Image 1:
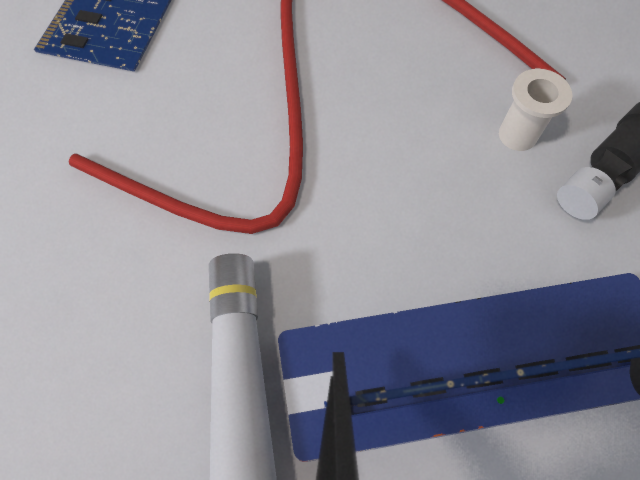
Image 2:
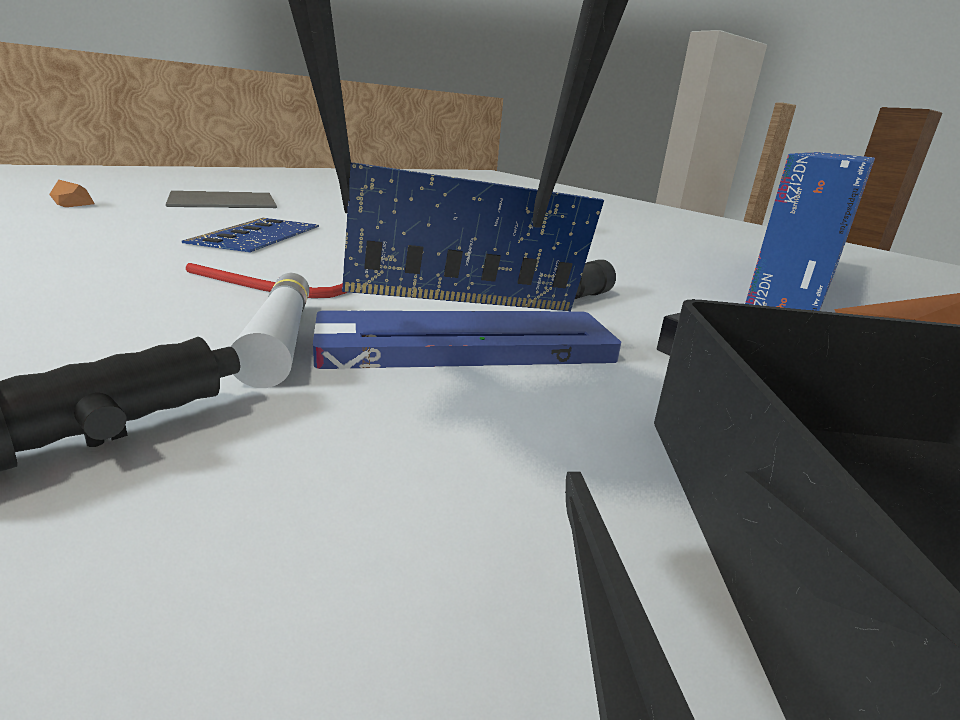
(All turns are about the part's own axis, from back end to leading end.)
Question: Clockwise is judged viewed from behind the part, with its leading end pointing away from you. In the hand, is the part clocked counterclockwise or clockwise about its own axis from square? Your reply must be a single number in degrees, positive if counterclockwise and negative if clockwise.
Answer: +9
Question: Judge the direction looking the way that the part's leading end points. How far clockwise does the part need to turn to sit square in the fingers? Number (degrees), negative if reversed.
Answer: +9
